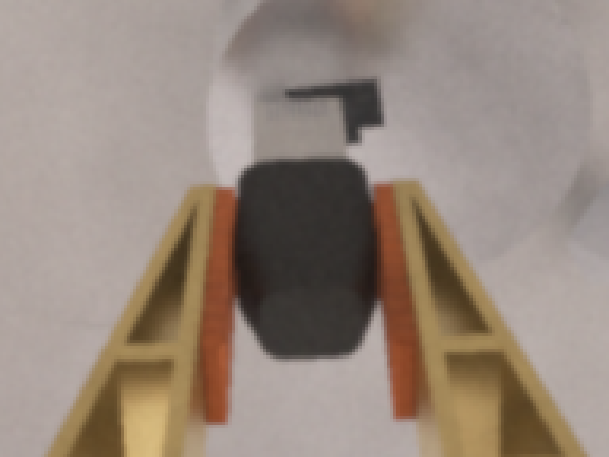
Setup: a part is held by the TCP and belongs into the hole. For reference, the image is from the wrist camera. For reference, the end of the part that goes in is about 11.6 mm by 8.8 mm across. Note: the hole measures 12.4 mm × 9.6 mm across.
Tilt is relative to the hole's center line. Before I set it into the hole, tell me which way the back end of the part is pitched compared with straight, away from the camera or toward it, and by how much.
Away from the camera by 3°

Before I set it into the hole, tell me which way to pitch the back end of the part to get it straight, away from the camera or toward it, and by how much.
Toward the camera by 3°

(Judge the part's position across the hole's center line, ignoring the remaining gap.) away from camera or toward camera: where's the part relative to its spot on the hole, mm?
away from camera, 1 mm

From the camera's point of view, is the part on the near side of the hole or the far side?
The far side.

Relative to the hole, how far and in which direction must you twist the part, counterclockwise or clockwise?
Twist it 6° counterclockwise.

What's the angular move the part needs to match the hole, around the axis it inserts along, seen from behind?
6 degrees counterclockwise

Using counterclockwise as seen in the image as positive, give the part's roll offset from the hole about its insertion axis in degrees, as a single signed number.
-6

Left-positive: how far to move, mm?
-5 mm

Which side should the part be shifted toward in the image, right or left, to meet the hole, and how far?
Right, 5 mm

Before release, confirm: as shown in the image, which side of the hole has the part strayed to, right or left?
Left
